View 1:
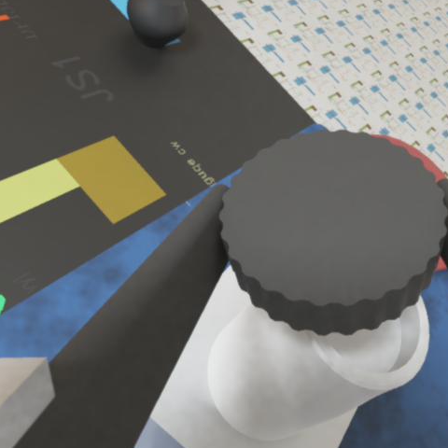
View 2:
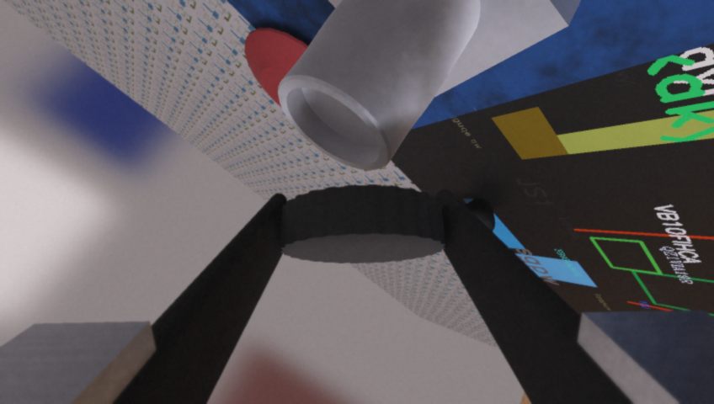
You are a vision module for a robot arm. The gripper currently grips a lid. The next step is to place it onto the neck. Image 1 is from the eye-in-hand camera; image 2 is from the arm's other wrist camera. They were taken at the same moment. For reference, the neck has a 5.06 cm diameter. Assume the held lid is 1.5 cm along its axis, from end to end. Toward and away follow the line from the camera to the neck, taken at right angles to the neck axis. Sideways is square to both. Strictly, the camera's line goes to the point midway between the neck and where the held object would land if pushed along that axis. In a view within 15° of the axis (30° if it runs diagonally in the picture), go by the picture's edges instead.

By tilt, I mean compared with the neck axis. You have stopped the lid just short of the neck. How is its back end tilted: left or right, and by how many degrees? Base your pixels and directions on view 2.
Right, 31°
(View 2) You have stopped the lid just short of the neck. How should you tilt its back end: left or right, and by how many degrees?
Left, 31°
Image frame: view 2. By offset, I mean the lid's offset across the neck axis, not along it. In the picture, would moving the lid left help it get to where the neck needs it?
Yes
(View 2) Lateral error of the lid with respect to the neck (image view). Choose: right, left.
Right
